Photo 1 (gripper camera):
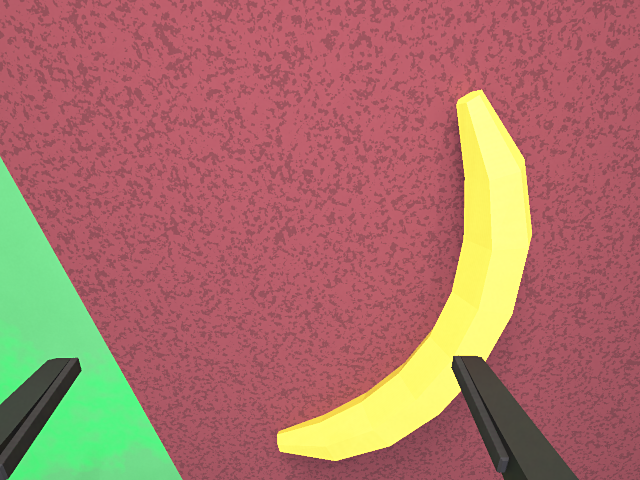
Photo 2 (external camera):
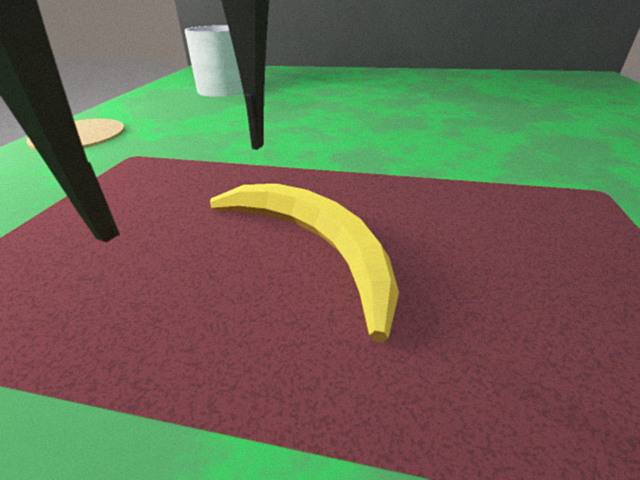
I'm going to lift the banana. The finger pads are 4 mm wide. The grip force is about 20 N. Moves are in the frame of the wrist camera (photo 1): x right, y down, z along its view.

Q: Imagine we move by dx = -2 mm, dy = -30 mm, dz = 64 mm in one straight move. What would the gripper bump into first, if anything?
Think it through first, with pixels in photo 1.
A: Path of the gripper's tip: [268, 362] to [282, 245]
Height above the table: 65 mm to -6 mm
After 65 mm, a finger hits the table at [404, 248].
Answer: The table

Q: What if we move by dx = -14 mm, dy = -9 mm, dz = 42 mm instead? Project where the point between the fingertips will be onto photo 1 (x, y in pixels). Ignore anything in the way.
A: [244, 305]

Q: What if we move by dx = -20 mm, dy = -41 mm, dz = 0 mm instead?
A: [193, 208]

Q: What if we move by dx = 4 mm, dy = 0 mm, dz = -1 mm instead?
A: [282, 361]

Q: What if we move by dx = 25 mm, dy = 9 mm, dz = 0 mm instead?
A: [361, 395]
